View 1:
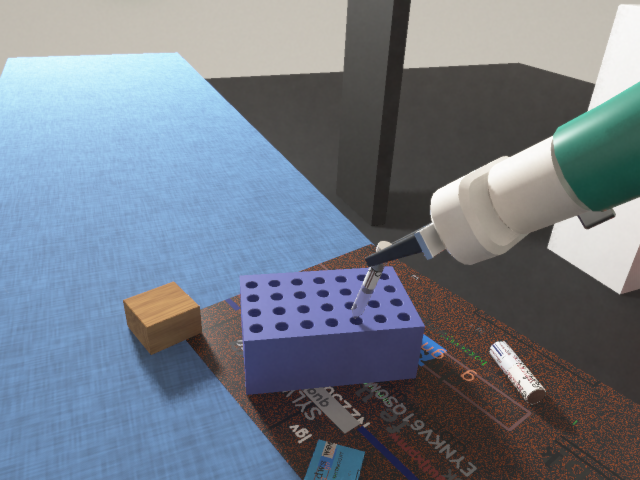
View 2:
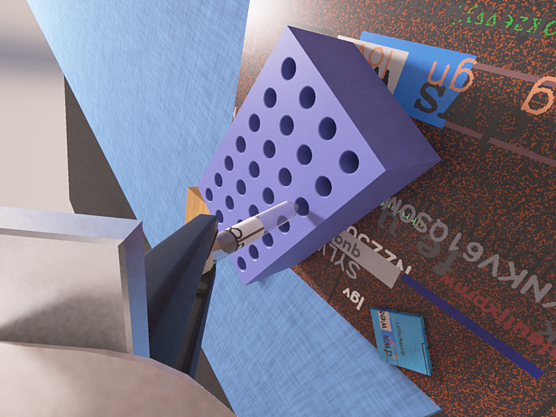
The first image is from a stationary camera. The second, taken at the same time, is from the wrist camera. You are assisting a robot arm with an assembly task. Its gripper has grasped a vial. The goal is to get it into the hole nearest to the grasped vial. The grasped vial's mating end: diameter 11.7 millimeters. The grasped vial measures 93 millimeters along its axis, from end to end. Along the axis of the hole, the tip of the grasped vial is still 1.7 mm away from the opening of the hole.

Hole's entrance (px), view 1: (356, 320)
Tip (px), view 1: (354, 317)
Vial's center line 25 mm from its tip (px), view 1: (362, 300)
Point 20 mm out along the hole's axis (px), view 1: (358, 303)
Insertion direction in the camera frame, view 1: [-0.04, 0.87, 0.49]
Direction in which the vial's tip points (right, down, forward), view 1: [-0.25, 0.74, 0.62]
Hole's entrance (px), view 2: (301, 207)
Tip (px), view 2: (296, 206)
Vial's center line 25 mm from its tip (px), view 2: (276, 216)
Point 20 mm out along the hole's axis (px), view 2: (278, 213)
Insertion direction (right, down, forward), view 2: [0.74, -0.18, 0.64]
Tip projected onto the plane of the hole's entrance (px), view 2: (298, 205)
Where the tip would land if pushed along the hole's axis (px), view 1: (354, 319)
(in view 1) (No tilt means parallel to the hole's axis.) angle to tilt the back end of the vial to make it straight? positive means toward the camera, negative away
-9.1°
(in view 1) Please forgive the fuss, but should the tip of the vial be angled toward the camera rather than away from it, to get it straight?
Yes
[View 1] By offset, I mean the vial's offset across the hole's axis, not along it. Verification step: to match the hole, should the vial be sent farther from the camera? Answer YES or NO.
NO
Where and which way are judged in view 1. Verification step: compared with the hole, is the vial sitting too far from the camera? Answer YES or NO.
YES
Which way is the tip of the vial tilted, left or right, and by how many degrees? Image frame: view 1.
Left, 13.5 degrees
